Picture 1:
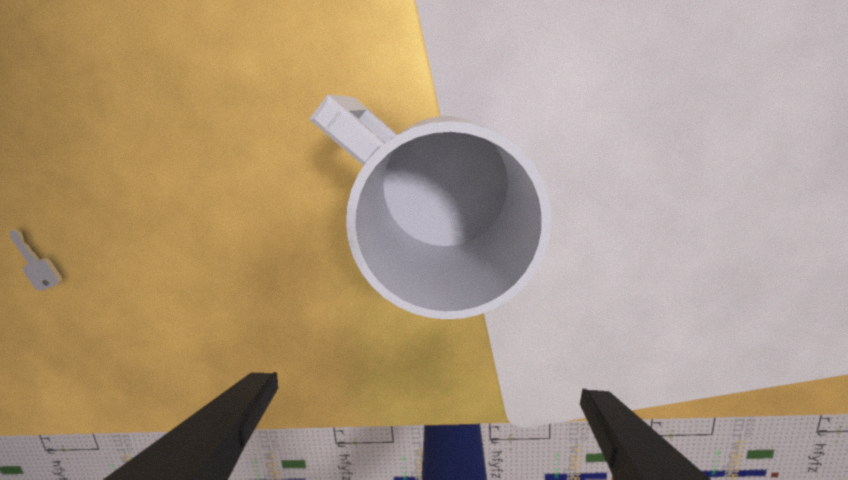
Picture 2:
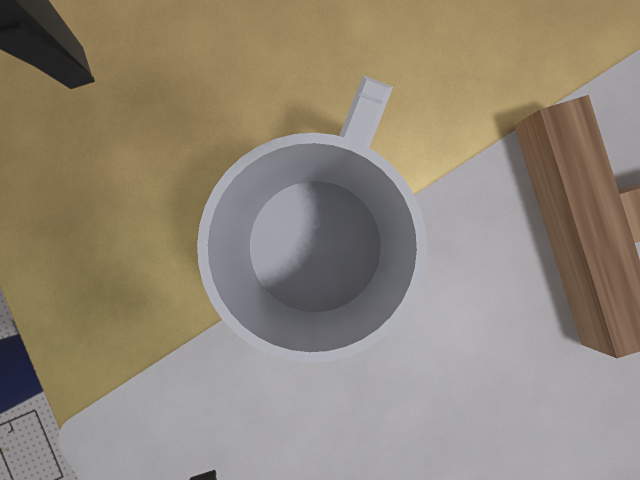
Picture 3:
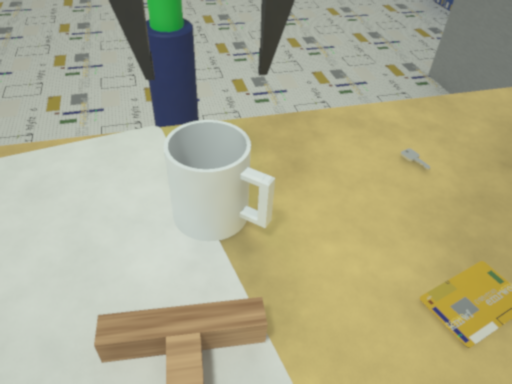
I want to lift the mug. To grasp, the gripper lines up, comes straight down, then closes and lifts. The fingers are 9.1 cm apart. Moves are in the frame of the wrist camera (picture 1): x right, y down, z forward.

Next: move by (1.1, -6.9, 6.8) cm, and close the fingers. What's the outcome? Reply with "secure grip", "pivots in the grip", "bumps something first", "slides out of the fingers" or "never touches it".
secure grip

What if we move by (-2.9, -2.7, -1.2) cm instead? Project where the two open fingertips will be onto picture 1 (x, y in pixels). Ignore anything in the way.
(158, 296) and (490, 312)

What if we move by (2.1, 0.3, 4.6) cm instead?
(368, 350) and (590, 362)

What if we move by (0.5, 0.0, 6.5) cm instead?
(339, 333) and (539, 343)

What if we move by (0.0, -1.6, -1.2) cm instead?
(263, 337) and (596, 353)
